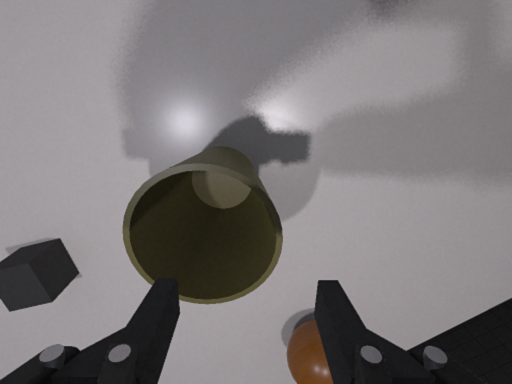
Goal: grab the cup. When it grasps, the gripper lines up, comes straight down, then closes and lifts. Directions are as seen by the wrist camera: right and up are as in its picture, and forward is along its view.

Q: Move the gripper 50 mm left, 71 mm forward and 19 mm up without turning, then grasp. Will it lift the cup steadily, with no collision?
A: Yes
